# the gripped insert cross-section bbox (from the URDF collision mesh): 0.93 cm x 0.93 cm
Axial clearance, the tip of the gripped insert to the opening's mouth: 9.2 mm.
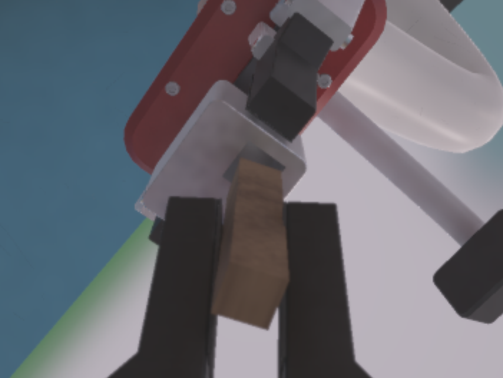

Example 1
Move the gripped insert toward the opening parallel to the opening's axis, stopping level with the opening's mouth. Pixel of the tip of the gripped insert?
(254, 170)
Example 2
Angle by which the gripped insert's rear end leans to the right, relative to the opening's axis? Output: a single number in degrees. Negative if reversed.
-0.4
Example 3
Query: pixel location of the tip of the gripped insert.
(253, 183)
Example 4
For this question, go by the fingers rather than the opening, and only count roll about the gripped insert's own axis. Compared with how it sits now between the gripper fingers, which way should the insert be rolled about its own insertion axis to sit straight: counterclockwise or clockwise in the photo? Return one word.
counterclockwise
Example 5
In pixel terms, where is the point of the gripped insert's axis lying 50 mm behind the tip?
(249, 289)
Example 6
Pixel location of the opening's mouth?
(253, 171)
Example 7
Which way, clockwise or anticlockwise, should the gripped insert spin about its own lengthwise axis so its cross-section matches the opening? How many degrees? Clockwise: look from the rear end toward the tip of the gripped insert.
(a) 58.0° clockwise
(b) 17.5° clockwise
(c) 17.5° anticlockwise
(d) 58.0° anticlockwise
b
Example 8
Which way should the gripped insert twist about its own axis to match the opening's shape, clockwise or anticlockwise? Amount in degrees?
Clockwise, 17.5°
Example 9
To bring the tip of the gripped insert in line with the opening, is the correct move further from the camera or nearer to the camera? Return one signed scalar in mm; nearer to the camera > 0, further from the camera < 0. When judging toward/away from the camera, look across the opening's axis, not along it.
-0.3
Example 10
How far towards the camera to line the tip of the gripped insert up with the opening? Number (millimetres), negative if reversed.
-0.3
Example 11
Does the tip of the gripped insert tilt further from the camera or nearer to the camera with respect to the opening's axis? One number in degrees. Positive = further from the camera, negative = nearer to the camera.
0.3
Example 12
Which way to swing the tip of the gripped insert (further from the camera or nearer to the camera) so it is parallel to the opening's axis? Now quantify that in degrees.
Nearer, 0.3°
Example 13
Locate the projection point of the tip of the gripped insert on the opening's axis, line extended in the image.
(253, 185)
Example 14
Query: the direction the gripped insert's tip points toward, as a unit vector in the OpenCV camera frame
[0.01, -0.43, 0.90]
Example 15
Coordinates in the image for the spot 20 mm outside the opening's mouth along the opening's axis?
(253, 202)
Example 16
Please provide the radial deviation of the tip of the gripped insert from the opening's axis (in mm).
0.3 mm
